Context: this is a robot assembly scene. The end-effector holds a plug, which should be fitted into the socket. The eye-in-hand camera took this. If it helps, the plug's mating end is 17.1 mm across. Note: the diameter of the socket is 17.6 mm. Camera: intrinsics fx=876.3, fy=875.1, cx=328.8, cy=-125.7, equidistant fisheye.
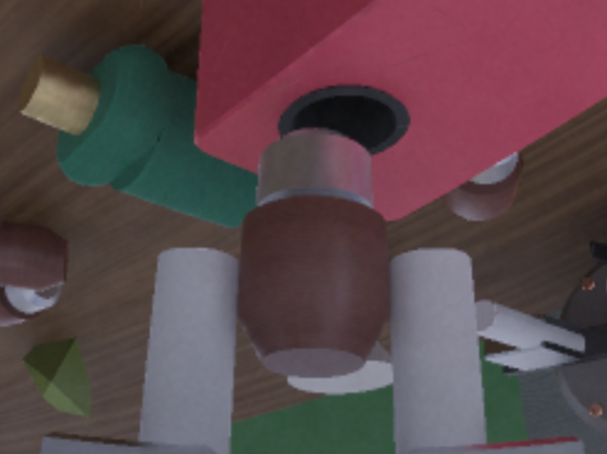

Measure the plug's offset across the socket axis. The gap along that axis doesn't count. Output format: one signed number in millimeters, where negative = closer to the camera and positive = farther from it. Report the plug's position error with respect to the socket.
-6.9
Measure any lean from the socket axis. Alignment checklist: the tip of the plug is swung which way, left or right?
right
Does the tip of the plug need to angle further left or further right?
Further left
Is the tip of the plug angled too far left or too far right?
Too far right
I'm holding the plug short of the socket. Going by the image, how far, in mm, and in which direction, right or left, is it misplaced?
4.8 mm, left
